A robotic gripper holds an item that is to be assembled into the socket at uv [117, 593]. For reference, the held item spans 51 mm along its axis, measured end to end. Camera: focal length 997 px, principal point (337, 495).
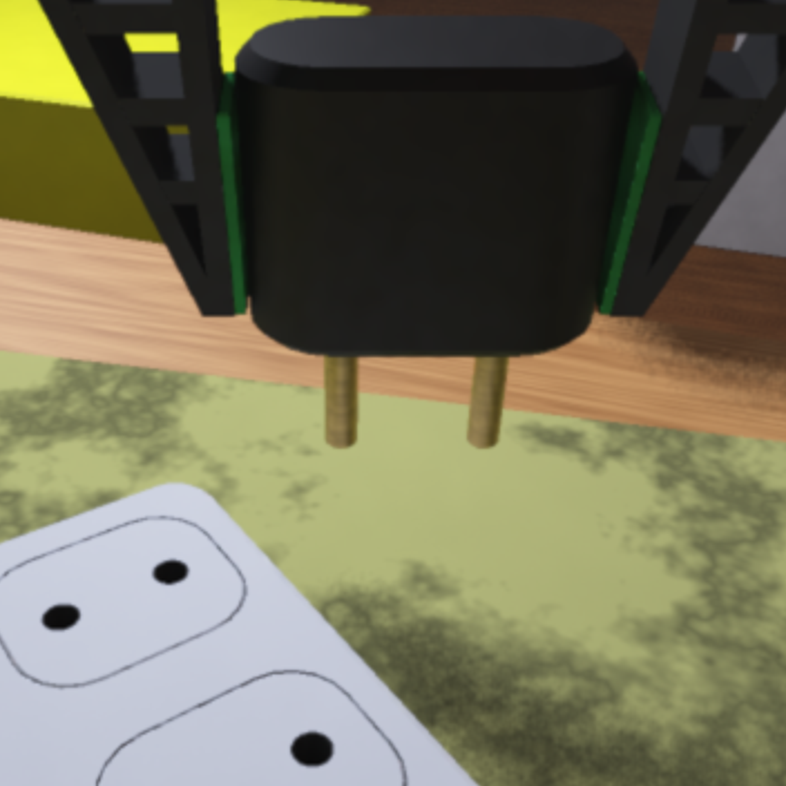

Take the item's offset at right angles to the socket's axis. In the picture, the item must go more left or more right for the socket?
More left

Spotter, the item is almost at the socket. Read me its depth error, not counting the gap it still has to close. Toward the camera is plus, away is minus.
+10 mm

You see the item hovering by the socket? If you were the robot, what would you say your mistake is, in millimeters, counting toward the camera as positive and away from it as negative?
+10 mm

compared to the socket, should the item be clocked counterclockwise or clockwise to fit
counterclockwise

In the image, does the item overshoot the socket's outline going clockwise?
Yes.
